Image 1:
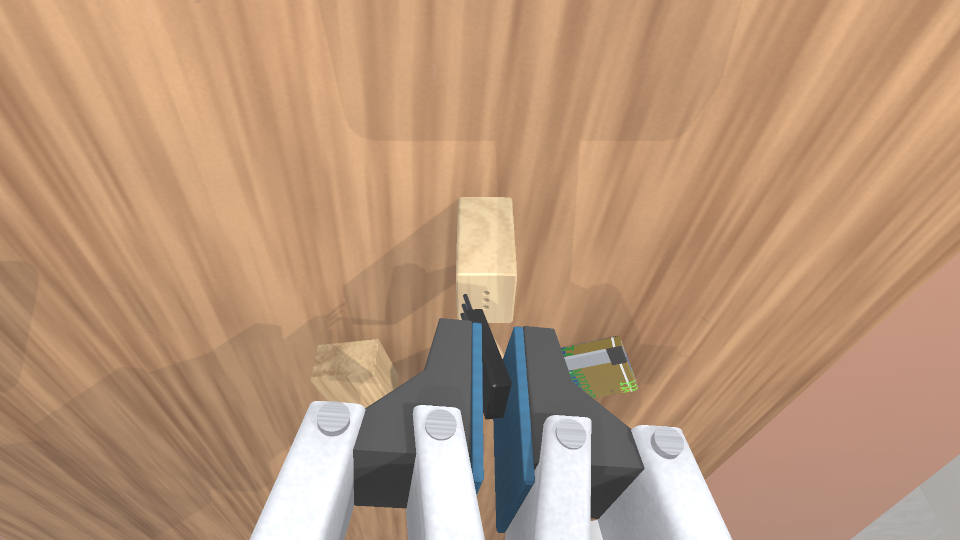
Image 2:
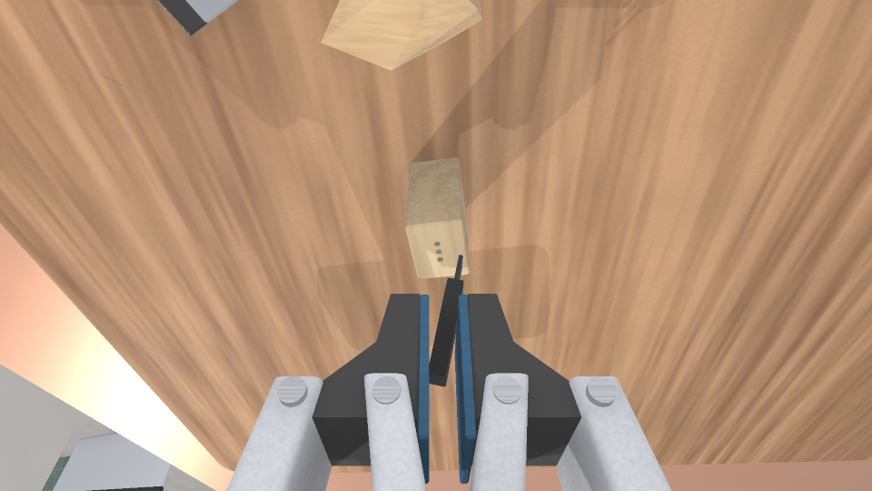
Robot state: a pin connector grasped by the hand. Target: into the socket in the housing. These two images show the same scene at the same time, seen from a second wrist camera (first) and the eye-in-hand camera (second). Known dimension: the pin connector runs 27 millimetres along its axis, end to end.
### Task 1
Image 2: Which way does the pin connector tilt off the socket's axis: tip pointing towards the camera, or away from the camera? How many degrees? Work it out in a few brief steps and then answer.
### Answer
If it were straight, the pin connector would be seen about 47° from end-on
It's seen about 62° from end-on
Its rear end leans 62 - 47 = 15° away from the camera, so its tip points towards the camera
Answer: Towards, 15°
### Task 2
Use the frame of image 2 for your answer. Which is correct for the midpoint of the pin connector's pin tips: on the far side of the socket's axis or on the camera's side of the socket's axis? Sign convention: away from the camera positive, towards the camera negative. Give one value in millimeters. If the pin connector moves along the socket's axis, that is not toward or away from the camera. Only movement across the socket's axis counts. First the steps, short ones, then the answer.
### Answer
Image 2: tip at (460,261), socket at (439,252)
Image 1: tip at (463,305), socket at (485,300)
Let g be the gap along the axis, d the offset away from image 2's camera, and s the offset to the right in image 2
s ≈ 4.8 mm
In image 2 it looks 2.1 mm out along the axis: 0.72 g + 0.7 d - 0.02 s = 2.1
In image 1 it looks 0.9 mm out along the axis: 0.8 g - 0.6 d - 0.08 s = 0.9
Solving: g = 2.2 mm, d = 0.8 mm
Answer: 0.8
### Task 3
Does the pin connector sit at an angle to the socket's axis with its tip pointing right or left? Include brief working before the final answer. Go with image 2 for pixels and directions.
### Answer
Tip at (460,261)
20 mm back along its center line: (443,346)
If it were straight, that would be at (464,335)
The difference has a component of 21.5 px left
At about 4.99 px/mm, that's 21.5 / 4.99 = 4.3 mm
Its rear end leans asin(4.3 / 20) = 12° that way, so its tip points right
Answer: Right
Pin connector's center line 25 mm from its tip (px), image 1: (495,393)
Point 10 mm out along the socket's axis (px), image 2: (439,285)
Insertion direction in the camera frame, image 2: [0.00, -0.69, 0.72]
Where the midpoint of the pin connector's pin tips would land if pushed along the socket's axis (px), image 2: (460,254)
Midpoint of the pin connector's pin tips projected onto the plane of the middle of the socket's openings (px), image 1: (463,296)
